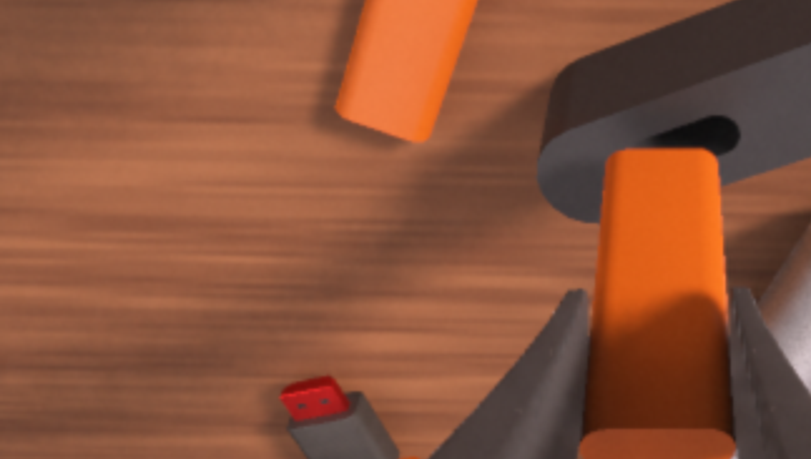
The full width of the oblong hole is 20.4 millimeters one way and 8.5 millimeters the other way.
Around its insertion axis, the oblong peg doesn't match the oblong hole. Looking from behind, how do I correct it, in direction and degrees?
Counter-clockwise by 22°
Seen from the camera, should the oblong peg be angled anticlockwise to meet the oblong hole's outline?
Yes
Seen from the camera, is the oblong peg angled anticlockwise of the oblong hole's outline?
No
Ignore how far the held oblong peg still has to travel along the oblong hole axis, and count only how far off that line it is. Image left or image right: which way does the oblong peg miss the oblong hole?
Image left
